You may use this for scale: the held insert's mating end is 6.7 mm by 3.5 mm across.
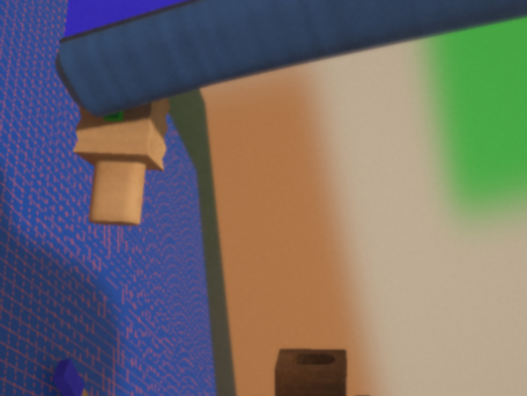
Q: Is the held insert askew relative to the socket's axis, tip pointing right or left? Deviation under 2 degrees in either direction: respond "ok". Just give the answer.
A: Left
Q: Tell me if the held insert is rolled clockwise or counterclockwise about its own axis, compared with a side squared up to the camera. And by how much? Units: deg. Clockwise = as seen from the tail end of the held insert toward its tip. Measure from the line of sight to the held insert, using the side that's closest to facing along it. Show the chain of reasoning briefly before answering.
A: Across its tip, its midline runs from (89, 222) to (138, 224)
Square to the camera, that would run from (87, 220) to (140, 225)
So it's rolled about 21° clockwise
Final answer: Clockwise, 21 degrees
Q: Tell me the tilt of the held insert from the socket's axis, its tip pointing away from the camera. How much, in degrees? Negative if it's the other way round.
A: -22
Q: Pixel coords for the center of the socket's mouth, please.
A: (312, 359)
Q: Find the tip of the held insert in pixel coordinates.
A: (114, 223)
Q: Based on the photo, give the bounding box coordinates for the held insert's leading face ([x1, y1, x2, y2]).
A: [88, 220, 139, 226]
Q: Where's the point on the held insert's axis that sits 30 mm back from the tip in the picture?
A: (135, 21)
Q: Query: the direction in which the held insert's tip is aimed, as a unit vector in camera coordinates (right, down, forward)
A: [-0.03, 0.98, -0.18]
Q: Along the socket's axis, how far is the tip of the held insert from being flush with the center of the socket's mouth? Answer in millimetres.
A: 20.9 mm
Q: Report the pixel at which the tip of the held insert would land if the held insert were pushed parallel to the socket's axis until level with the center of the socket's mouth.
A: (123, 364)
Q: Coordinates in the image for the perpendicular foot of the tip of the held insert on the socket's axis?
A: (314, 223)
